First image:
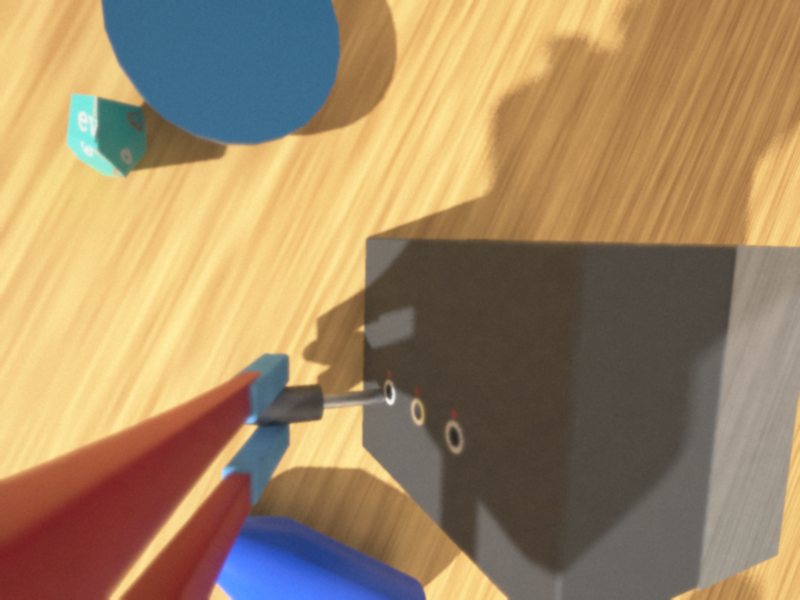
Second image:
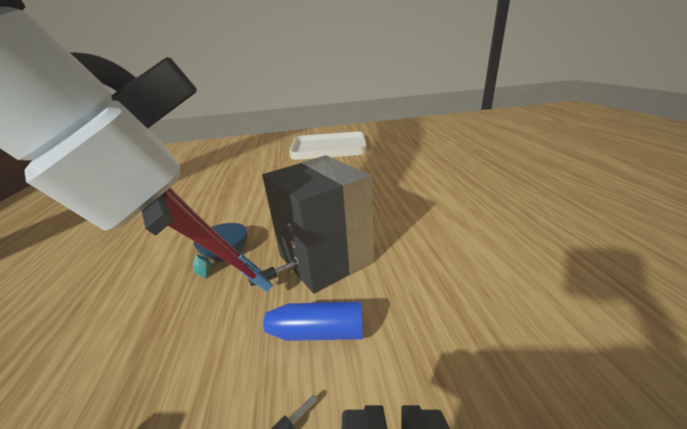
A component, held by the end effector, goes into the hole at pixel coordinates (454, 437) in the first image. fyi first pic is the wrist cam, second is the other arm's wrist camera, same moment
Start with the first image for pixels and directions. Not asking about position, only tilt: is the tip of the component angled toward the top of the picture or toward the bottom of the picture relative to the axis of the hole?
Down

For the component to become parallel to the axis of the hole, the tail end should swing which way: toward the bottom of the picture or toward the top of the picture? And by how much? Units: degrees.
2° down

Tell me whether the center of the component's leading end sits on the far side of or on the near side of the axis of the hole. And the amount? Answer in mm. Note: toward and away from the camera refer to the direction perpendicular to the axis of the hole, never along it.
31.8 mm to the far side

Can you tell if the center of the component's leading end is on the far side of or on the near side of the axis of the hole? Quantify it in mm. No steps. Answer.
31.8 mm to the far side

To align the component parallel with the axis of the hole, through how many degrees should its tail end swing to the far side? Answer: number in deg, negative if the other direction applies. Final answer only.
+1
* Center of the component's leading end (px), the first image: x=382, y=395
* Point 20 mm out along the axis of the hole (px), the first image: x=367, y=452
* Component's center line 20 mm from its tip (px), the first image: x=311, y=402
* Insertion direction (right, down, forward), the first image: [0.90, -0.03, 0.44]
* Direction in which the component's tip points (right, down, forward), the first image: [0.90, 0.00, 0.44]
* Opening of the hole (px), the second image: x=289, y=227
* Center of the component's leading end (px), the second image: x=295, y=262
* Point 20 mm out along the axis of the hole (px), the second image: x=265, y=236
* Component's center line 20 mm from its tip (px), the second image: x=272, y=272
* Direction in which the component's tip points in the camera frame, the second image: [0.83, -0.33, 0.45]
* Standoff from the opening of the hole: 1.7 mm
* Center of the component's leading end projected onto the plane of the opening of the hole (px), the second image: x=297, y=262
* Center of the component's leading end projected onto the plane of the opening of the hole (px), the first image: x=388, y=395
